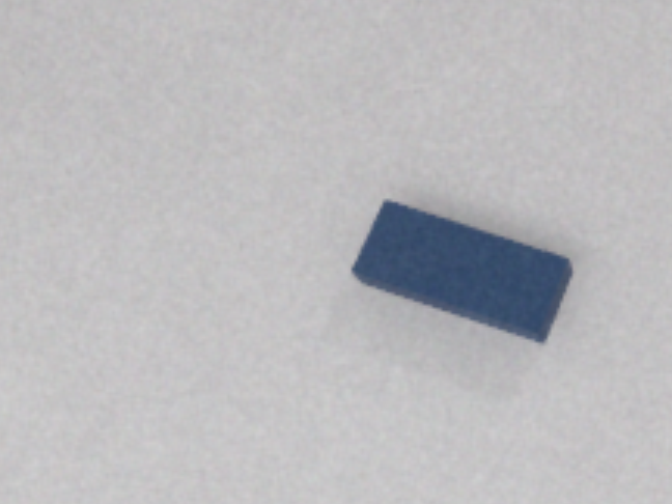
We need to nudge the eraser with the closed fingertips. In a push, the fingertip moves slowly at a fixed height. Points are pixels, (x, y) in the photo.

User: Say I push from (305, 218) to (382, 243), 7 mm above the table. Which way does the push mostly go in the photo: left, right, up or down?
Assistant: right

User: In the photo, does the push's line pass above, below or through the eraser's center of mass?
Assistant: Through it

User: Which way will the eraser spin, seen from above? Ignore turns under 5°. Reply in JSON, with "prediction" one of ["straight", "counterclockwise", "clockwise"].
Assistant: {"prediction": "straight"}
